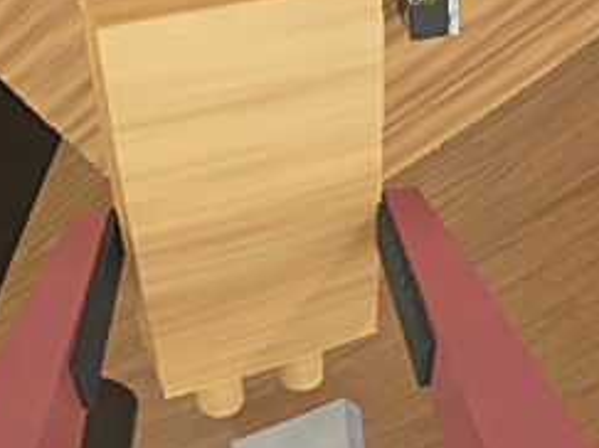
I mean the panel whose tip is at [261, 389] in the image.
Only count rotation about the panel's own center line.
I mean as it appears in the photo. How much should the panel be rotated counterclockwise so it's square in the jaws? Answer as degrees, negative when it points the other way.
-19

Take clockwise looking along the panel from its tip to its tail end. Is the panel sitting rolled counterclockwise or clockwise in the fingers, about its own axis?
Clockwise

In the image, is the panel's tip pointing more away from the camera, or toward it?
Away
